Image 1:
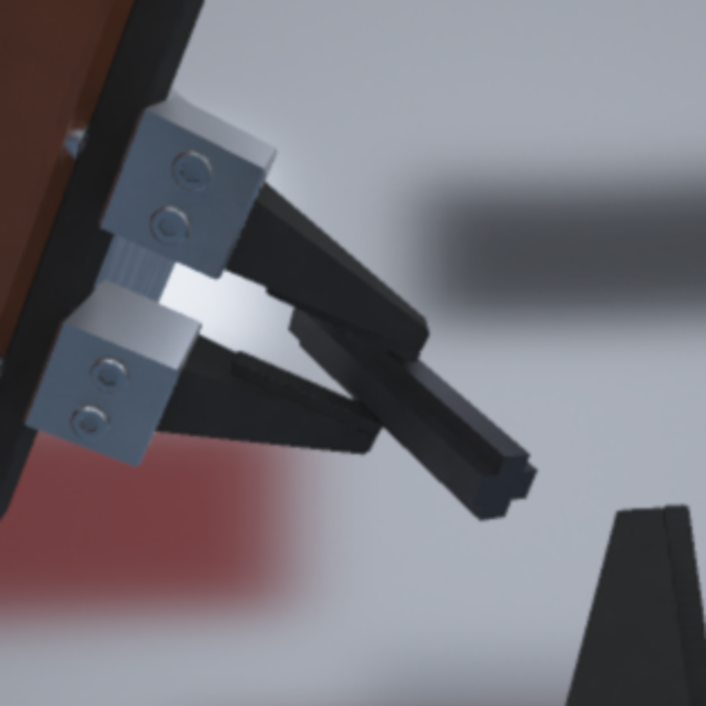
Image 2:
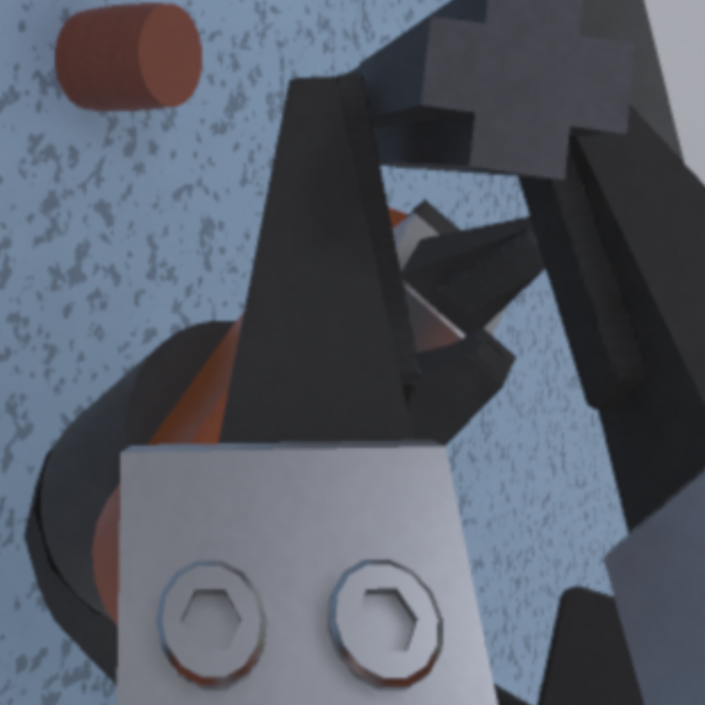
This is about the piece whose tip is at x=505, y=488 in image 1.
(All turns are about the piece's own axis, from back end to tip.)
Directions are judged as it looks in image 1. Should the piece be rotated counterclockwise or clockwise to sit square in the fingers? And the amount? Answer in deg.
Clockwise, 11.3°

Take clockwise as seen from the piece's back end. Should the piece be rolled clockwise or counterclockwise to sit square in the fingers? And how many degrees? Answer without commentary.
Counterclockwise, 11.3°

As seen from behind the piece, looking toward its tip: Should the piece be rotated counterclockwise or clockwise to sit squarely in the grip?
Counterclockwise
